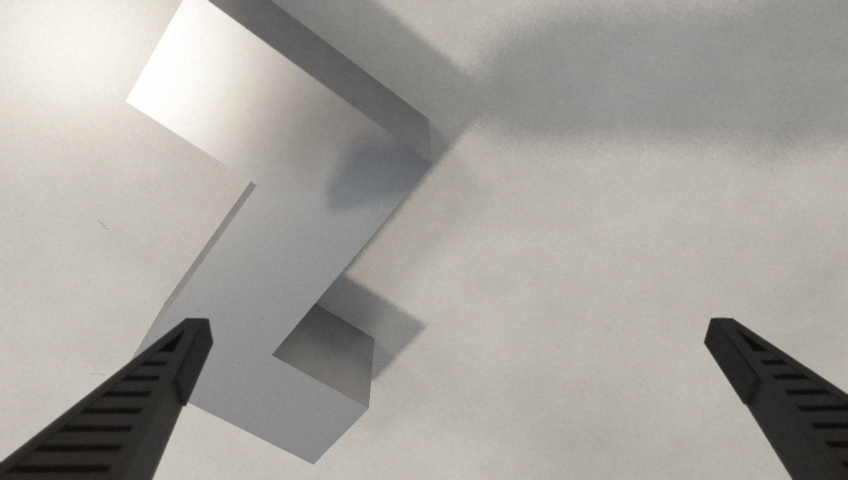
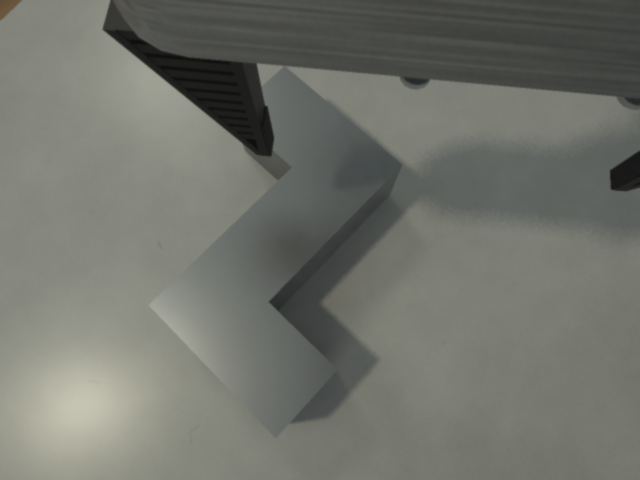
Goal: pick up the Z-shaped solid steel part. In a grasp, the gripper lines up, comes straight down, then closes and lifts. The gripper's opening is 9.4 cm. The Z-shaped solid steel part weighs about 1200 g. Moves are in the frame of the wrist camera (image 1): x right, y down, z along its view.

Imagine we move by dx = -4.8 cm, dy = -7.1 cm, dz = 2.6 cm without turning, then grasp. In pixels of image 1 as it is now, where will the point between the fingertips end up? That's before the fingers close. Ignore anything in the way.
(245, 5)

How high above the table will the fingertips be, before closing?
1.4 cm

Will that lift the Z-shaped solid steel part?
No.
